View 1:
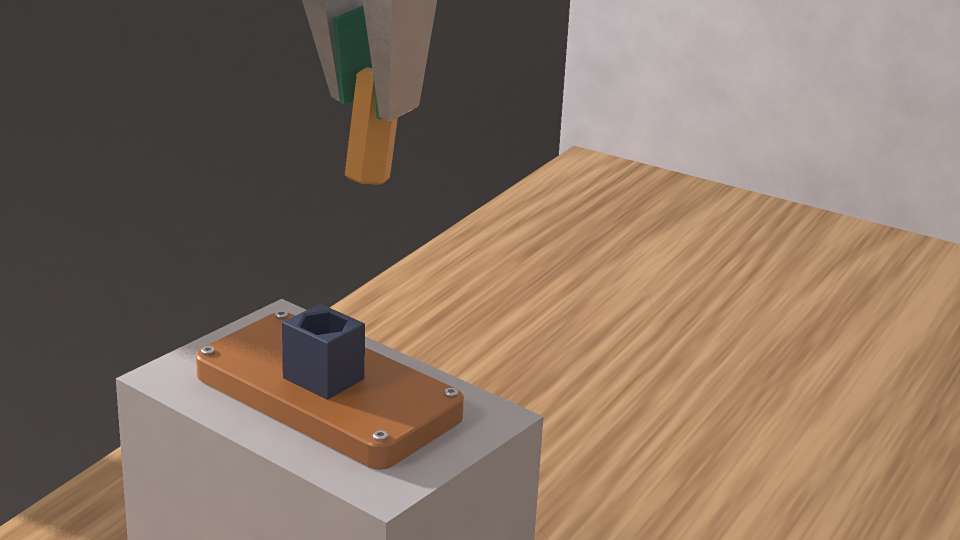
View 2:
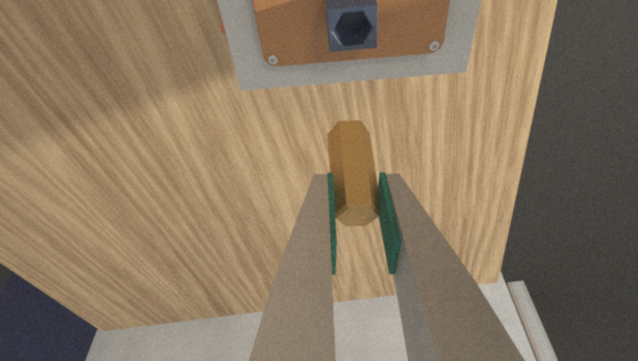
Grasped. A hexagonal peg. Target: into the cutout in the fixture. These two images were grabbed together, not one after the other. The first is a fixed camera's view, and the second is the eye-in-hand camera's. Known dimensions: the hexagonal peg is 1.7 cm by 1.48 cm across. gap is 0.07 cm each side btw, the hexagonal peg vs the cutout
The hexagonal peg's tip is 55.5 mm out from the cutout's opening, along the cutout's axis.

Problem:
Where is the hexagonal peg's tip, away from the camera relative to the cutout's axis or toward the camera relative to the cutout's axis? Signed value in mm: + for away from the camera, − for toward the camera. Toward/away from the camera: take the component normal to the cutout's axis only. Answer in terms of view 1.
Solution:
7.4
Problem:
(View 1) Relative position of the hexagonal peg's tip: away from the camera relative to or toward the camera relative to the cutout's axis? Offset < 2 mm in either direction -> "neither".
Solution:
away
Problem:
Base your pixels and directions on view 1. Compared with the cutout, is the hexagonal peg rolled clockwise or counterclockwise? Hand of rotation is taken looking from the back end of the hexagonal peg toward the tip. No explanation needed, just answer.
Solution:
clockwise
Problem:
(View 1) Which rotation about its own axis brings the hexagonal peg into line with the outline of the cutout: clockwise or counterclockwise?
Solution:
counterclockwise
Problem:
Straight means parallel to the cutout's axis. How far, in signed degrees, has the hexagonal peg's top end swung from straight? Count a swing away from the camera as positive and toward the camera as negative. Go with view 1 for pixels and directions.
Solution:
+7°
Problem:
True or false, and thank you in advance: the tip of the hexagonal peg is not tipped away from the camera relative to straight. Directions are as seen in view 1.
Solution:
True
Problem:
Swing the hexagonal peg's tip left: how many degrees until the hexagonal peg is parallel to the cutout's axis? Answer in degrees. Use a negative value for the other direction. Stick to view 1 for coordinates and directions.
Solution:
-6
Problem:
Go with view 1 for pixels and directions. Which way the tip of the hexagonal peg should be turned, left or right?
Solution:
It should be turned to the right.
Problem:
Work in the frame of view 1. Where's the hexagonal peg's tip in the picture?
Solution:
(367, 179)
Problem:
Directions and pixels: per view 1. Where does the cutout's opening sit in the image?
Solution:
(323, 322)
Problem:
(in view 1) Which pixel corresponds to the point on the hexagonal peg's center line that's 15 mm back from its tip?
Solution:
(372, 139)
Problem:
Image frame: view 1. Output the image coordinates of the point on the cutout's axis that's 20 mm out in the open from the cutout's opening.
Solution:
(323, 274)
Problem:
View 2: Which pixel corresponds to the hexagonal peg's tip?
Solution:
(348, 131)
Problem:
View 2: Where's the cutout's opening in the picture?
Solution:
(352, 30)
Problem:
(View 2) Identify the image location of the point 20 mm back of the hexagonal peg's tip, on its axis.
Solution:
(352, 171)
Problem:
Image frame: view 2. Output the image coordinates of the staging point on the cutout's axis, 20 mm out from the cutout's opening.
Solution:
(356, 50)
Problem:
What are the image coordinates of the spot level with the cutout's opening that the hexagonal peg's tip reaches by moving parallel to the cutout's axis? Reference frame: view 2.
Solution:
(340, 62)
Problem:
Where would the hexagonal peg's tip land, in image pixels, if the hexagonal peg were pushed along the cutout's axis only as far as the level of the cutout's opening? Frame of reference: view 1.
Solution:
(365, 312)
